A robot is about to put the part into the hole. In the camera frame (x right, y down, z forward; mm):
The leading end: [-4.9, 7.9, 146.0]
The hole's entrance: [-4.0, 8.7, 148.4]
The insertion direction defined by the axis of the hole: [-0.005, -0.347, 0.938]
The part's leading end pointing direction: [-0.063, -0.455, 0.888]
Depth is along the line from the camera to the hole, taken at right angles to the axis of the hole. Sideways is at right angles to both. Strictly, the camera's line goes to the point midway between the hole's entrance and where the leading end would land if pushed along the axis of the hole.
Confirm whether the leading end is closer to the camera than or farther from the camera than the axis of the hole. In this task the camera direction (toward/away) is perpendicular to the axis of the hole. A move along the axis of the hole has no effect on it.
Closer
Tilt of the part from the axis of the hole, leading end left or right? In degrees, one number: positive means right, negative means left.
-4
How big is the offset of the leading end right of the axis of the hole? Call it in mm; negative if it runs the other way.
-1
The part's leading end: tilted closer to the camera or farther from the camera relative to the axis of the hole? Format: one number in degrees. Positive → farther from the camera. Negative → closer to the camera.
-7
